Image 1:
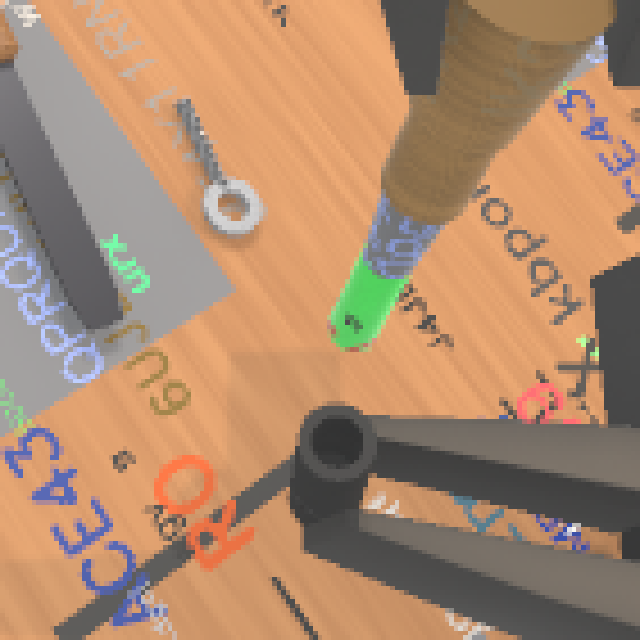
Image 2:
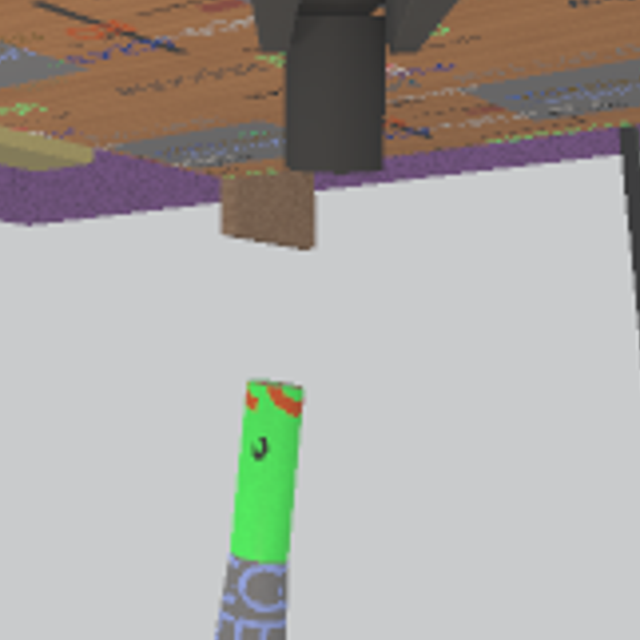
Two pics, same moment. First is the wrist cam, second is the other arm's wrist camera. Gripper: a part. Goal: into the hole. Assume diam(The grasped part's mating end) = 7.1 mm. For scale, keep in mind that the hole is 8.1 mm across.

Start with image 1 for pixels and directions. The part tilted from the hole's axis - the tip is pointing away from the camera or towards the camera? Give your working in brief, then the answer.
If it were straight, the part would be seen about 23° from end-on
It's seen about 32° from end-on
Its back end leans 32 - 23 = 9° away from the camera, so its tip points towards the camera
Final answer: towards
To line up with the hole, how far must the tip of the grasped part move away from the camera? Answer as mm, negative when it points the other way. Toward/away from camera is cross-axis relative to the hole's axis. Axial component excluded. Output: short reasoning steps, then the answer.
Image 1: tip at [351, 330], hole at [337, 441]
Image 2: tip at [275, 384], hole at [333, 167]
Let g be the gap along the axis, d the offset away from image 1's camera, and s the offset to the right in image 1
s ≈ -1.3 mm
In image 1 it looks 15.3 mm out along the axis: 0.32 g + 0.95 d + 0.01 s = 15.3
In image 2 it looks 26.7 mm out along the axis: 0.99 g + 0.04 d + 0.12 s = 26.7
Solving: g = 26.8 mm, d = 7.1 mm
Final answer: -7.1
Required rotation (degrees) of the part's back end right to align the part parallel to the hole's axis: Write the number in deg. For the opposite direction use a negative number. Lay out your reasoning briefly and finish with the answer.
Tip at [351, 330]
50 mm back along its center line: [456, 123]
If it were straight, that would be at [385, 160]
The difference has a component of 62.5 px right
At about 8.73 px/mm, that's 62.5 / 8.73 = 7.2 mm
Its back end leans asin(7.2 / 50) = 8° that way, so its tip points left
Final answer: -8
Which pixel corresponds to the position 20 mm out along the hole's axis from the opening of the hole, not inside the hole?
[347, 395]
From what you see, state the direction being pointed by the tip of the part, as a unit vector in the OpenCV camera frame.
[-0.21, 0.64, 0.74]
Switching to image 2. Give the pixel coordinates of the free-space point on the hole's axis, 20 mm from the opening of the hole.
[333, 329]
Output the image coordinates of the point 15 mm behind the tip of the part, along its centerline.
[263, 510]
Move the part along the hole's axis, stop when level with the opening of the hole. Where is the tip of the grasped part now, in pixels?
[275, 167]
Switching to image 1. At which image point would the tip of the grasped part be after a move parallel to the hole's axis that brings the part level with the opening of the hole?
[338, 396]
